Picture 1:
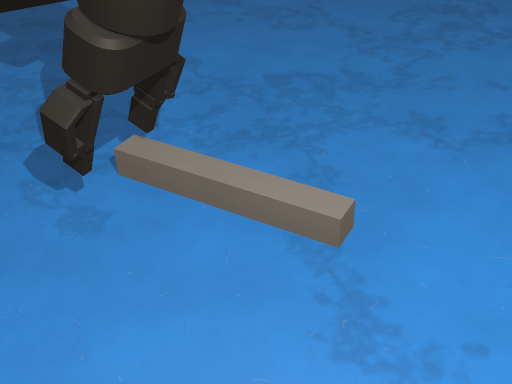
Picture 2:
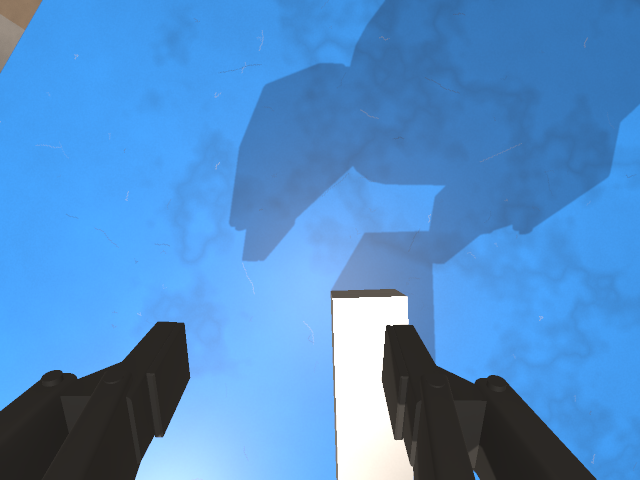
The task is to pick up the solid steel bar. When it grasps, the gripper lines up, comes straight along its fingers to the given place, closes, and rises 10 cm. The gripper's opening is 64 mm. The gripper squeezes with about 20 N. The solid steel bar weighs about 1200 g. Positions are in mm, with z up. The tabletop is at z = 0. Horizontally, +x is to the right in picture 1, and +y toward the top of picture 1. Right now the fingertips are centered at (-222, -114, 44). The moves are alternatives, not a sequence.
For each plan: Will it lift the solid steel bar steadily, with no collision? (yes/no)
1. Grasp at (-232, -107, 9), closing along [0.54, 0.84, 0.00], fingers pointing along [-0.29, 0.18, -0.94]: no
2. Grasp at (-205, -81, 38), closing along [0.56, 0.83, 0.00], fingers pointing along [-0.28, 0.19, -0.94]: no
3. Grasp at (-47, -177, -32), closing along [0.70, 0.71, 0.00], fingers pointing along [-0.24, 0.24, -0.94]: no
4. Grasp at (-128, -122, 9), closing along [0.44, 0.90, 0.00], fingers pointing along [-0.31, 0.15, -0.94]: yes
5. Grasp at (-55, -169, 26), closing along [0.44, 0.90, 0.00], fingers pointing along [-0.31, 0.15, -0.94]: no
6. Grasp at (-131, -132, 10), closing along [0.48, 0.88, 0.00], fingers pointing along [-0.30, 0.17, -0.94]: yes
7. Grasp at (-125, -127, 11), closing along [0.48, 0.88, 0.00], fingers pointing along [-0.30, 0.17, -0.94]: yes
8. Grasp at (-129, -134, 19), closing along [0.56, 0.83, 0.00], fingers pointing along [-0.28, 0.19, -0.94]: yes
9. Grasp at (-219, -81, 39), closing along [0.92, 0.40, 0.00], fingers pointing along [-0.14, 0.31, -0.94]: no
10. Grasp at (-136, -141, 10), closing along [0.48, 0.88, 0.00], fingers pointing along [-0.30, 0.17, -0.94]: yes
